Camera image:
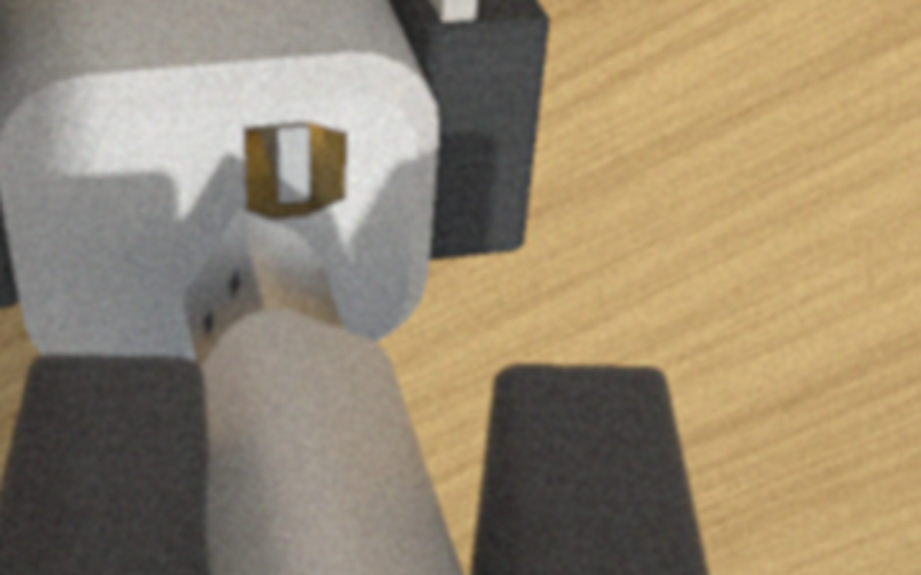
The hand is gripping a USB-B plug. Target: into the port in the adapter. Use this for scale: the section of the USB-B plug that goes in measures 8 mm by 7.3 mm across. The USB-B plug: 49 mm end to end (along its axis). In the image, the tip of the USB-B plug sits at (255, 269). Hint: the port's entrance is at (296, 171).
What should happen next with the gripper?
Twist the USB-B plug 32 deg counterclockwise, as seen from its rear end. Move the USB-B plug 4.7 mm right and 1.2 mm away from the camera. Then guide it straight in.
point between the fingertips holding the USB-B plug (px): (345, 487)
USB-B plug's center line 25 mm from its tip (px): (324, 534)
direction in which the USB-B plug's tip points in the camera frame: [-0.20, -0.70, 0.68]
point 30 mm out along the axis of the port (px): (383, 447)
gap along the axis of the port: 11.5 mm
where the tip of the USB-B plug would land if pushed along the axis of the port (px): (231, 176)
